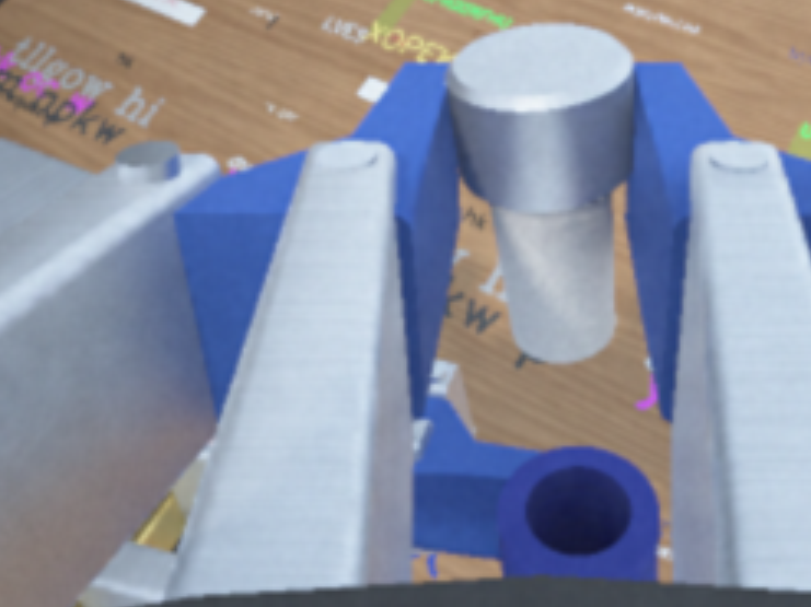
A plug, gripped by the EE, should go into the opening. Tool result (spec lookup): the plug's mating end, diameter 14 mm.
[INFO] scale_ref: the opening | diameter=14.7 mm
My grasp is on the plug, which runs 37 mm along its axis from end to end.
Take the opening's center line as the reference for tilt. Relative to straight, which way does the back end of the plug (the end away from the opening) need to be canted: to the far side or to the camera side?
Far side

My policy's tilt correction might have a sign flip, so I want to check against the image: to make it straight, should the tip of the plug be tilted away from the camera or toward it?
The tip should be tilted toward the camera.

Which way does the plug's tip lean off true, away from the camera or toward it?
Away

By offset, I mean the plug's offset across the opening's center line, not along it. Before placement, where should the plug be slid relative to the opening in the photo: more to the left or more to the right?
It should be slid more to the right.

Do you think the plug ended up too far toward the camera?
No

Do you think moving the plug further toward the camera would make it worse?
No

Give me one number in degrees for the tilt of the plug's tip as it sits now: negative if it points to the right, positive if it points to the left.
-3°

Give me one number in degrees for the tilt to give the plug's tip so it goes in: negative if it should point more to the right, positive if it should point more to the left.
+3°

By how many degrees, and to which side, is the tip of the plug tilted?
3° to the right
